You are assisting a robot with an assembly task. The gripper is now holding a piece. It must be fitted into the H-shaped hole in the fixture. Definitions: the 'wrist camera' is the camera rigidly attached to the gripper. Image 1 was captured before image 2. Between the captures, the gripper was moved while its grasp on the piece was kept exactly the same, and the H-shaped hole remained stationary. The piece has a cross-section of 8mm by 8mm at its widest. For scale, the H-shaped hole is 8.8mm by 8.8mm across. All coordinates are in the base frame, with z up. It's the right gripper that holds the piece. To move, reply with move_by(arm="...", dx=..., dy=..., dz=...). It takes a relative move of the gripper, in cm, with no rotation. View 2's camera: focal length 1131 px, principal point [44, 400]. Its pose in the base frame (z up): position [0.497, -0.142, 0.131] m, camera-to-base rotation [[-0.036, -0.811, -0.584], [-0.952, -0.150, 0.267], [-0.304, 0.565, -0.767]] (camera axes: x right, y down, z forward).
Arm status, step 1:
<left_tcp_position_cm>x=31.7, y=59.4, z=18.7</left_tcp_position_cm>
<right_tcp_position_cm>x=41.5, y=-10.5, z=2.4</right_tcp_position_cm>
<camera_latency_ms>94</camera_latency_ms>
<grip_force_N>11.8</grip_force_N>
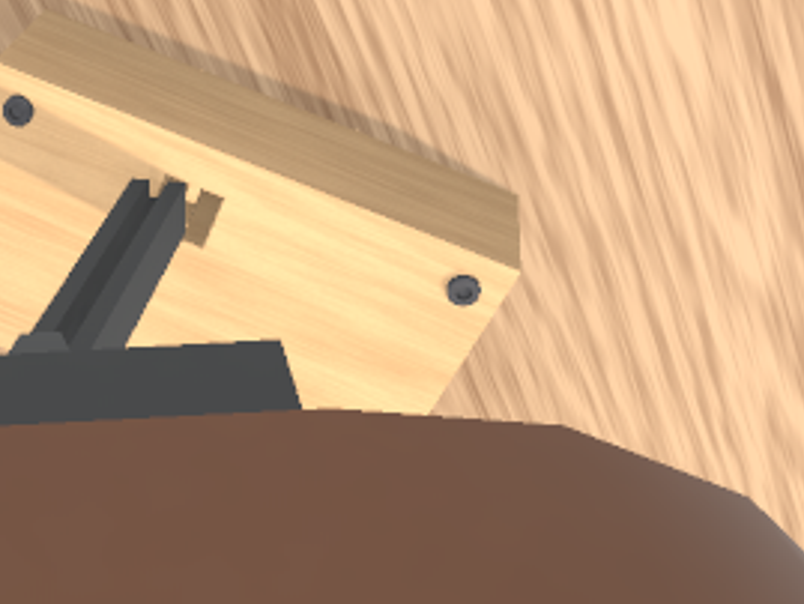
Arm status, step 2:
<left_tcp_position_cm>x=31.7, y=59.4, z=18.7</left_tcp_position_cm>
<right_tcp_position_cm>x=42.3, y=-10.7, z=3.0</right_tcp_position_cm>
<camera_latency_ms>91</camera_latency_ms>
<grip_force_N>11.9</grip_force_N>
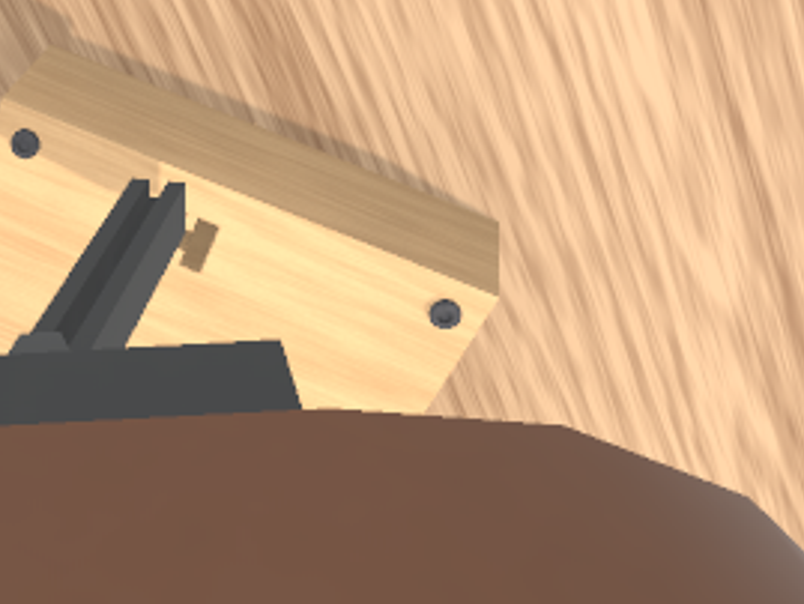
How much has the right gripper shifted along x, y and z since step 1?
x=0.8, y=-0.2, z=0.6
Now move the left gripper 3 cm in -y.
move_by(arm="left", dx=0.0, dy=-3.0, dz=0.0)
